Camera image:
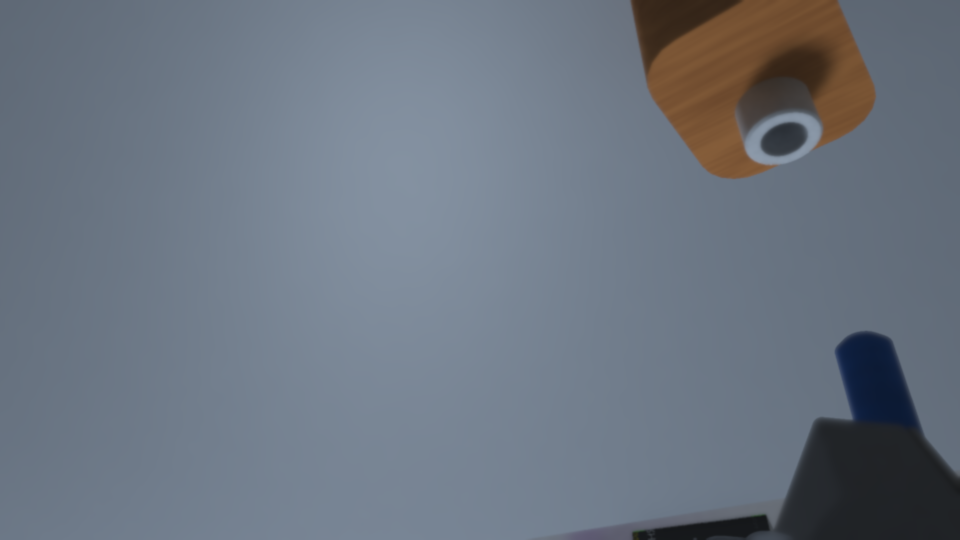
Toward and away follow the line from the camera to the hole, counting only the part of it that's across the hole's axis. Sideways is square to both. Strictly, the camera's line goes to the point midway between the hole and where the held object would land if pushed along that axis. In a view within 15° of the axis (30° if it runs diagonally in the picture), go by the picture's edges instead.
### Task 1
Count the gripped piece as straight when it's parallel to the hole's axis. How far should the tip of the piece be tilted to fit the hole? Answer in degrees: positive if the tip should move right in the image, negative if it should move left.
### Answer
-3°

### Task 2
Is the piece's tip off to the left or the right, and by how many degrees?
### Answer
The right, 3°

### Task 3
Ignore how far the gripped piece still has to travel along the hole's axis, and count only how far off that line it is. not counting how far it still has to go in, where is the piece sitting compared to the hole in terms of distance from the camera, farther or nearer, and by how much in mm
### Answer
nearer, 1 mm

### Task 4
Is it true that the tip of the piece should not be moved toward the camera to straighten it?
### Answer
No
